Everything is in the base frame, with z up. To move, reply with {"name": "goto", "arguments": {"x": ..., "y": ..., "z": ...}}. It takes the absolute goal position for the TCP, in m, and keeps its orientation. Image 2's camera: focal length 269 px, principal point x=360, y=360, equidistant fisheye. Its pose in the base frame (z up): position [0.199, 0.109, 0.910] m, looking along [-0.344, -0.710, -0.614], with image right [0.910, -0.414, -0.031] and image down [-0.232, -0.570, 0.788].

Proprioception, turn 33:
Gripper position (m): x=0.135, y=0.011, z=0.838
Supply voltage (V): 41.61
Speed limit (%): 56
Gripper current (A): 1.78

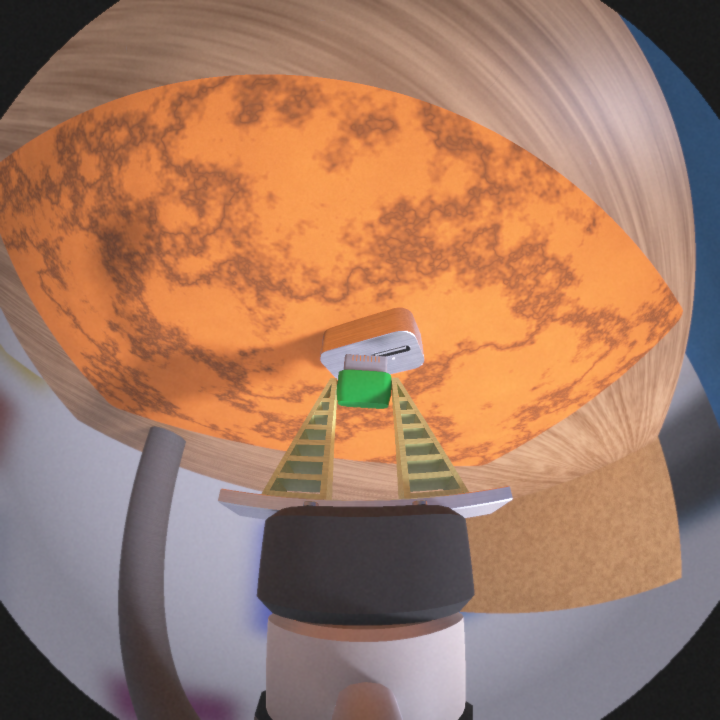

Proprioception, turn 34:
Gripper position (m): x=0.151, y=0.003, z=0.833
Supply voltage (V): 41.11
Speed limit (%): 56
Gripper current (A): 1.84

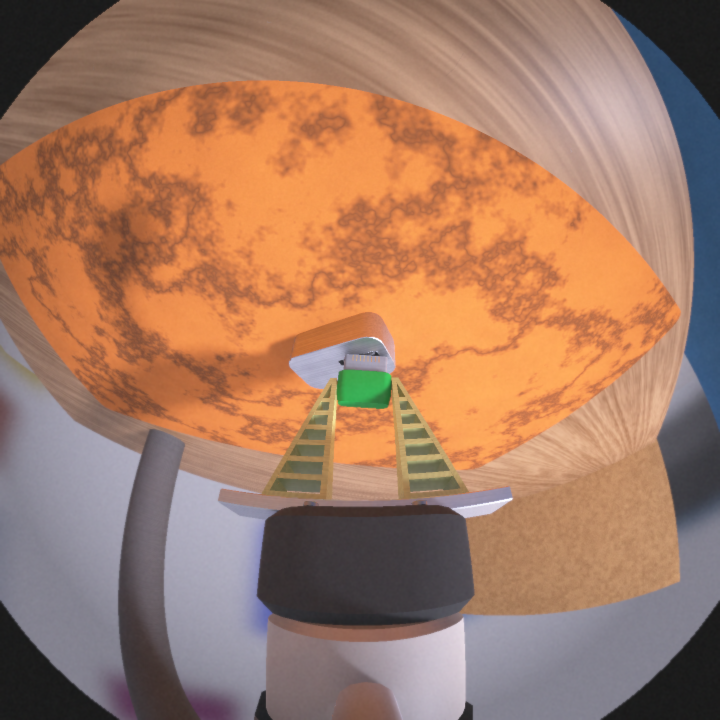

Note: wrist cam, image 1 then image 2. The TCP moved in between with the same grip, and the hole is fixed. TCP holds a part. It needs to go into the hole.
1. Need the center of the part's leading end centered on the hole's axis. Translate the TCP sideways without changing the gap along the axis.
{"name": "goto", "arguments": {"x": 0.146, "y": 0.002, "z": 0.833}}
